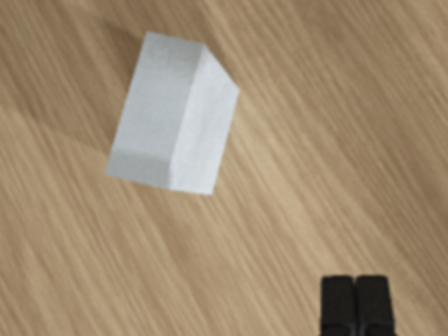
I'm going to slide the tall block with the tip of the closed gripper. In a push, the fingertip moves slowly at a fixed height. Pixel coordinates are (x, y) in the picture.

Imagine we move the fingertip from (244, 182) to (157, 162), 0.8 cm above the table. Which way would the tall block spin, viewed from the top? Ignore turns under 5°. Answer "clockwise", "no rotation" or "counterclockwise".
clockwise
